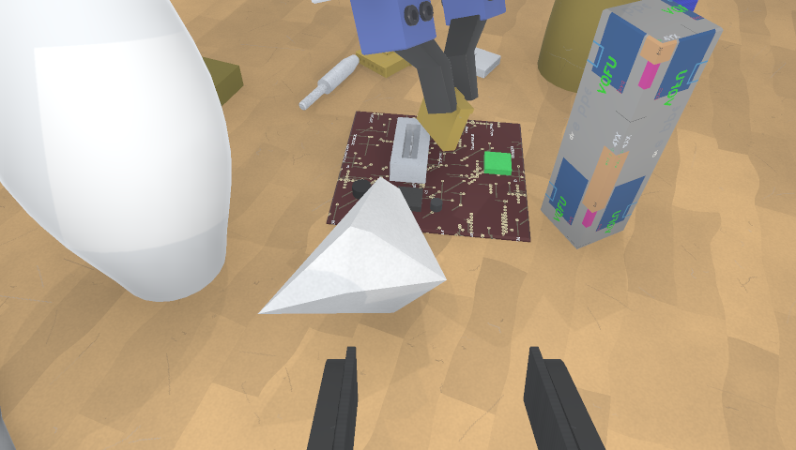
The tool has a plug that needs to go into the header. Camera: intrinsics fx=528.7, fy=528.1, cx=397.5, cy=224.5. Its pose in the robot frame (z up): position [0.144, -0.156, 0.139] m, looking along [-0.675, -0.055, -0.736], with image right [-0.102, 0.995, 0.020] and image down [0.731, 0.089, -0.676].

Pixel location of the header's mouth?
[411, 140]
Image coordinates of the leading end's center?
[434, 134]
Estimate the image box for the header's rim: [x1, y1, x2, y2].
[401, 123, 421, 159]
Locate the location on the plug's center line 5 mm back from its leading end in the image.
[439, 123]
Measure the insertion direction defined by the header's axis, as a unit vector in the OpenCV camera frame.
[-0.02, 0.68, 0.74]
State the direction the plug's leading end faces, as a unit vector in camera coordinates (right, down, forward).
[-0.26, 0.71, 0.65]
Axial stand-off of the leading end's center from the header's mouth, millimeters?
3.8 mm
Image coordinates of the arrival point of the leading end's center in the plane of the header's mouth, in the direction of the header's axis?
[434, 142]
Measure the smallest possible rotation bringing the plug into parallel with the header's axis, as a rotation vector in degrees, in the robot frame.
[14, 6, 0]
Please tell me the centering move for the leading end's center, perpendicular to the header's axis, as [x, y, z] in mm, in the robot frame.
[0.0, -8.8, 0.0]
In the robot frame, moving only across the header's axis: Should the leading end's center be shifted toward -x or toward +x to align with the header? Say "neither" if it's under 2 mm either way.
neither
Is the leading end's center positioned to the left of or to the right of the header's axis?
Right
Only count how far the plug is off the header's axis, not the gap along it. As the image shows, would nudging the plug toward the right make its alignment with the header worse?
Yes
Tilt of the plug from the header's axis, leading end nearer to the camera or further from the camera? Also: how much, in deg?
Nearer, 5.9°
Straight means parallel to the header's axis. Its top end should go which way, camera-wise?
Toward the camera.
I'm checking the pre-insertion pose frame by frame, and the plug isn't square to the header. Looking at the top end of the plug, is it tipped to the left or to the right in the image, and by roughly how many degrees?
To the right, about 13.7°
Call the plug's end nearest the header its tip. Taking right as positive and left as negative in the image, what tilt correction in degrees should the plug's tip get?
13.7°
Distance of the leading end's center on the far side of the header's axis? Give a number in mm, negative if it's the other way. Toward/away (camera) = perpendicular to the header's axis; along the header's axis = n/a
-0.3
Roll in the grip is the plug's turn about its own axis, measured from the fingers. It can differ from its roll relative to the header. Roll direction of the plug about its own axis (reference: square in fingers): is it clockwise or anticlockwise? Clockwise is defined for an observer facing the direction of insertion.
Clockwise
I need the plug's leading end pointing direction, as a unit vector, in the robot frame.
[0.11, -0.23, -0.97]
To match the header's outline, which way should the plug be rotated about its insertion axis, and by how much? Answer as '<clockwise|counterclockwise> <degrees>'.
clockwise 33.0
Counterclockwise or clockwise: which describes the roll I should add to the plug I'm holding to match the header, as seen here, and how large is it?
Clockwise, 33.0°.
